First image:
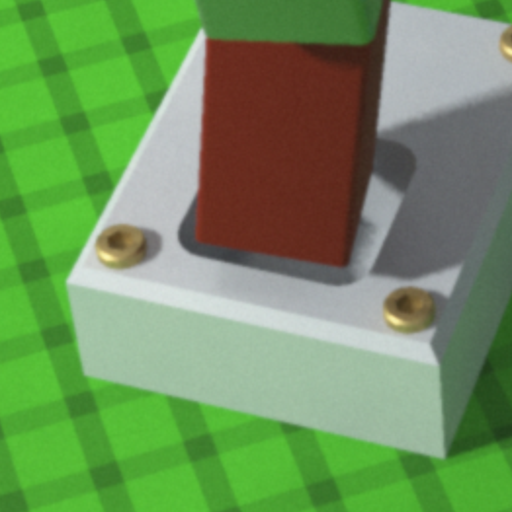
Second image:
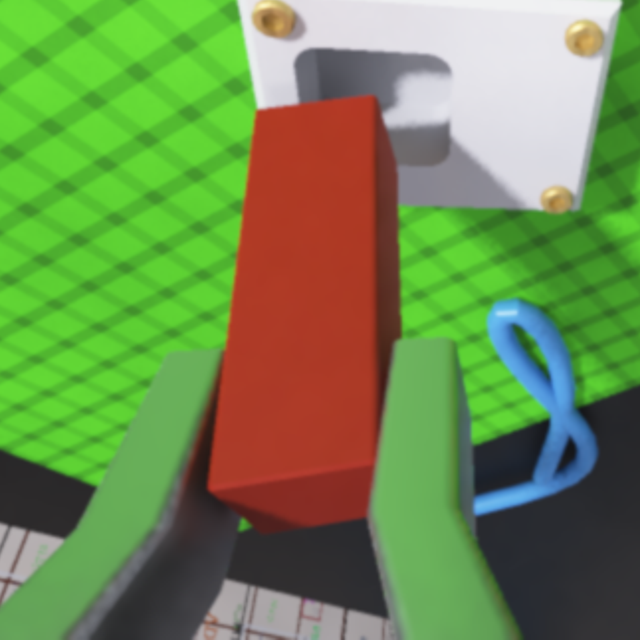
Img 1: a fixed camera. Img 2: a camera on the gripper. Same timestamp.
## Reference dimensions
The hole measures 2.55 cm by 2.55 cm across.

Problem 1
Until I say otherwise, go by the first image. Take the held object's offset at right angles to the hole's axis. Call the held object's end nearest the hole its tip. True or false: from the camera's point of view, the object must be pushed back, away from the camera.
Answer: True

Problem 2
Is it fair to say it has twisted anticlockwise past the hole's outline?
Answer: Yes

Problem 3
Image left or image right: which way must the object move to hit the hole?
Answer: Image right

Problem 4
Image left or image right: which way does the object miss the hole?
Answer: Image left

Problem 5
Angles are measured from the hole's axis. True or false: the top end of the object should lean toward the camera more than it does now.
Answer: True

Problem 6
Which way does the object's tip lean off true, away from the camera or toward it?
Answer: Toward

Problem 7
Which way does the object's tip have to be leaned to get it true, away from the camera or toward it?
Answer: Away

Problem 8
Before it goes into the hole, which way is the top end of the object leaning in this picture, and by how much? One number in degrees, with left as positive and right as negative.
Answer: -8°

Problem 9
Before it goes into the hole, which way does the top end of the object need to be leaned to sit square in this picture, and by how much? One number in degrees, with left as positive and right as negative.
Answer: 8°

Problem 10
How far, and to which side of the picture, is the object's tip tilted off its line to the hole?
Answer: 8° to the left
